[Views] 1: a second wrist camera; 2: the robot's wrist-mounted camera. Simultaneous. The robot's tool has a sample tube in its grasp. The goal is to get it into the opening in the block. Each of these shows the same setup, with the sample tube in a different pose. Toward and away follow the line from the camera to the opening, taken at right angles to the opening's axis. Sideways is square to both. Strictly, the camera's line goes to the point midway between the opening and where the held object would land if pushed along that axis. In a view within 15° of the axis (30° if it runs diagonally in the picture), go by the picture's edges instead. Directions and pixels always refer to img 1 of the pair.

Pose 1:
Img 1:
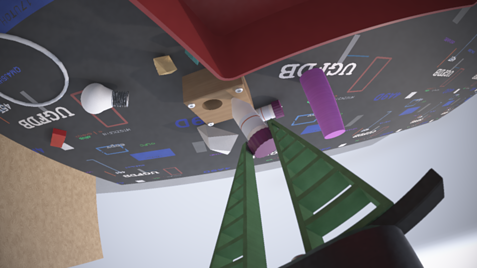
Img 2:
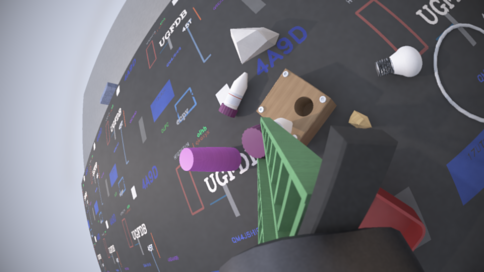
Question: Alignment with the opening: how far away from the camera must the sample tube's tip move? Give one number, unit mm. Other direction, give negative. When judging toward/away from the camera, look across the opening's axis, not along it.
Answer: 4.9
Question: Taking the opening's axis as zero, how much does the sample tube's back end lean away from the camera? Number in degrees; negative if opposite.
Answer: -14.4
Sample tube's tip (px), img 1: [233, 99]

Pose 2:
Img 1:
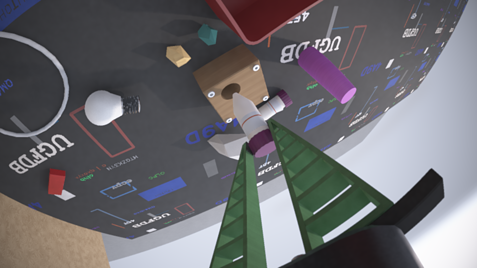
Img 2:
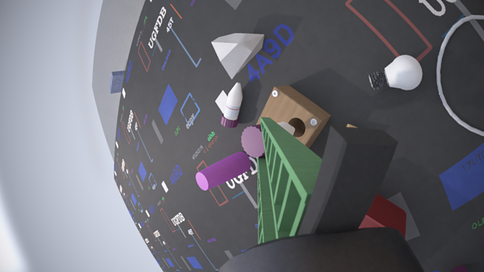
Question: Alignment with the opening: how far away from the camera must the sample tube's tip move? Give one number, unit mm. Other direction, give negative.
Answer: -0.9
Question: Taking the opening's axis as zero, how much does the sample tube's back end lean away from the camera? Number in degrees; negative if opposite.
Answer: 3.0
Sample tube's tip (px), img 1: [234, 94]

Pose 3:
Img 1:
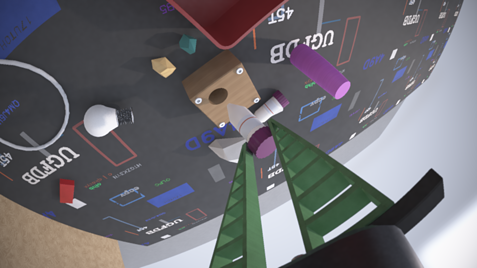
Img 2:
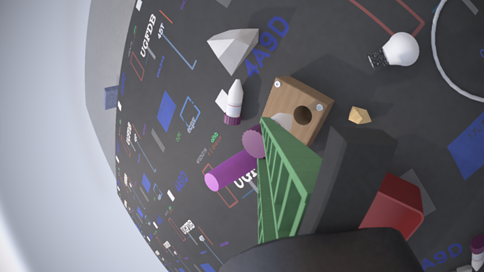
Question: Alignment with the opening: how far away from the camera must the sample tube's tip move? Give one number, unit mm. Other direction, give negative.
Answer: -8.1
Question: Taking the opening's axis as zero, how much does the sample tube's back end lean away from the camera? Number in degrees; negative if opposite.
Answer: -3.2
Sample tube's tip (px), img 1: [229, 105]

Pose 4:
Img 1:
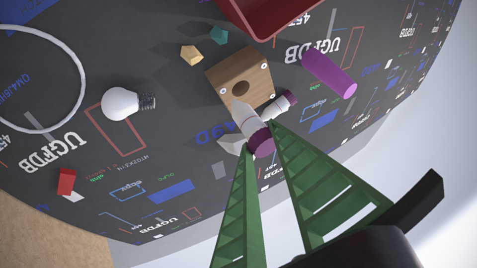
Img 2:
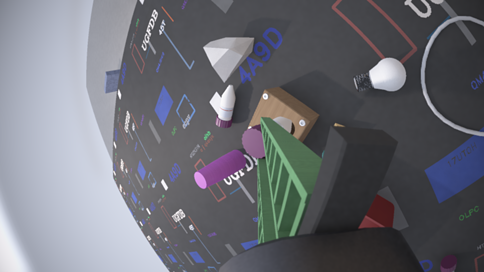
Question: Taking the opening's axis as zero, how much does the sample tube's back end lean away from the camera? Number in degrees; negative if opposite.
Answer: -2.1
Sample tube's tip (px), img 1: [233, 100]

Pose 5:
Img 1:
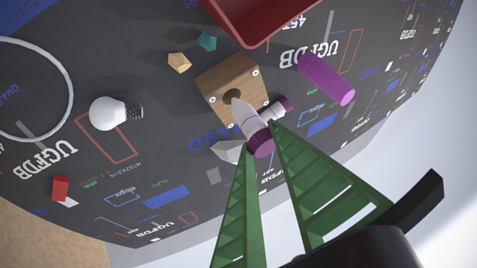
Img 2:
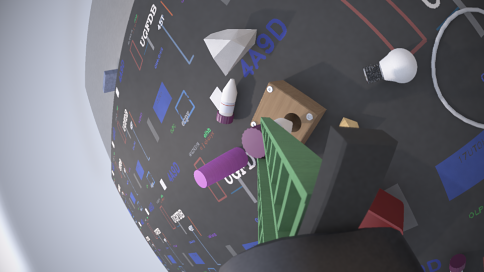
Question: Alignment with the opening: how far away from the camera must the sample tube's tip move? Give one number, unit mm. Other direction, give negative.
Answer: 0.0
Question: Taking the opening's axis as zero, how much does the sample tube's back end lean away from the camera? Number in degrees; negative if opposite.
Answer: 0.0
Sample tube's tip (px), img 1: [233, 99]

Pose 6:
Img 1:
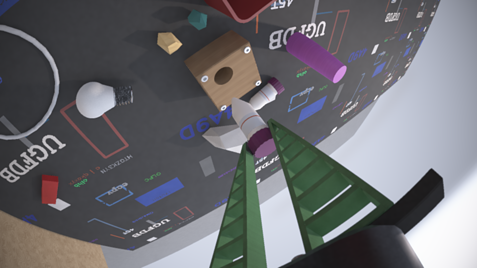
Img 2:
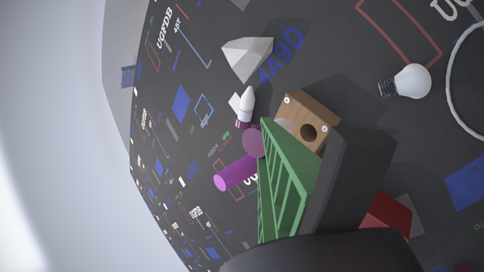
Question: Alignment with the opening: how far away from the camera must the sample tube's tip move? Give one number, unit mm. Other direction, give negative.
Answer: -16.0
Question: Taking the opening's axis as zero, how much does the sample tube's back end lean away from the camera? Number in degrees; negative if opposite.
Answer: -3.8
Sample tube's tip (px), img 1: [233, 99]
